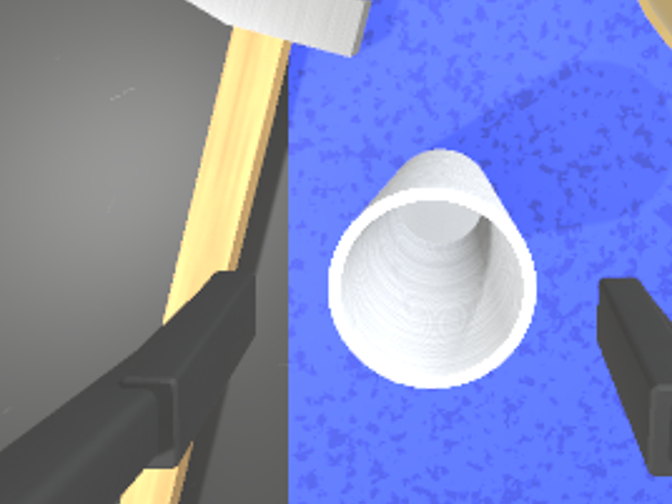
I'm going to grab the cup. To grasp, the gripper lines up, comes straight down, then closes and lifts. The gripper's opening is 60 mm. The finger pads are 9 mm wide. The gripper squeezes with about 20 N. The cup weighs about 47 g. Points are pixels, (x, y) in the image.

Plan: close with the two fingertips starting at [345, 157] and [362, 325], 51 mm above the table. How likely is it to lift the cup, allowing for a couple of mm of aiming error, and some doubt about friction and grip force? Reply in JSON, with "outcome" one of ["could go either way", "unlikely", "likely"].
{"outcome": "unlikely"}
